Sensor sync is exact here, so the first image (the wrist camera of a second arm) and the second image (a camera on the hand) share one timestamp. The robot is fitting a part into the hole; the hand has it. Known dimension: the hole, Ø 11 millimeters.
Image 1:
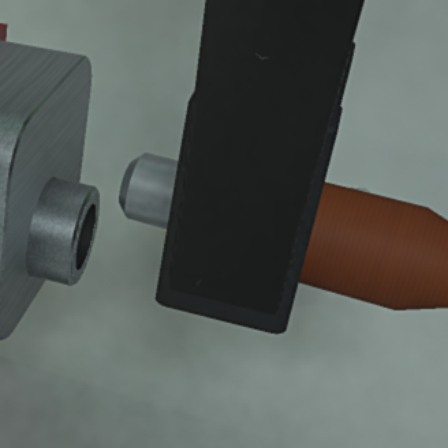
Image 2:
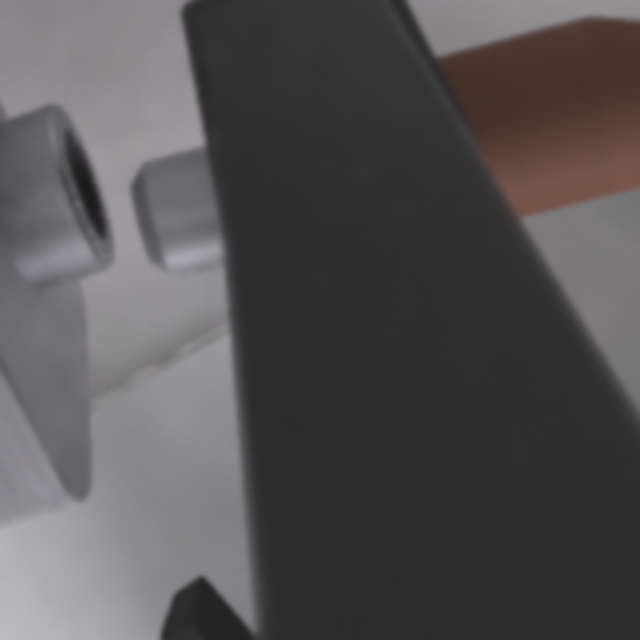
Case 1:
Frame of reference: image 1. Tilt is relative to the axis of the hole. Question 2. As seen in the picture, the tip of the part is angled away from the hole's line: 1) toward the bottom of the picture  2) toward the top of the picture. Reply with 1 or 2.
2
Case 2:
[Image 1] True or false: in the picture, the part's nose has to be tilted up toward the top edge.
False
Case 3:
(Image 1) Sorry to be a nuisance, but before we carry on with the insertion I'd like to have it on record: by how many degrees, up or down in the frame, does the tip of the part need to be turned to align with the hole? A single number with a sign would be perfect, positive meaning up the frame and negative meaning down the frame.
-2.9°
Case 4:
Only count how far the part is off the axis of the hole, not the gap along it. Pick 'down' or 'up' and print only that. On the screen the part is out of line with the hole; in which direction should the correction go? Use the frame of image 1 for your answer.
down
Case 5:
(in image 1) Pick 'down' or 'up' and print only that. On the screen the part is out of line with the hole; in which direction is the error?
up
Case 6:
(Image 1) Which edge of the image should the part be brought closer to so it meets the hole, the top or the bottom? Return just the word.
bottom
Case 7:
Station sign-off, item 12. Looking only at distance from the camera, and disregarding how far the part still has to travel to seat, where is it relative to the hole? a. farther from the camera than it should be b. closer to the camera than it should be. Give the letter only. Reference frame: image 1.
b
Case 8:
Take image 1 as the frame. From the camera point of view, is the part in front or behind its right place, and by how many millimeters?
In front, 4.6 mm
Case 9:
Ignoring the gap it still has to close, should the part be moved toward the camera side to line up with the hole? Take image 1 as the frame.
No
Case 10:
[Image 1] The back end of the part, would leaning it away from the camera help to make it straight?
Yes
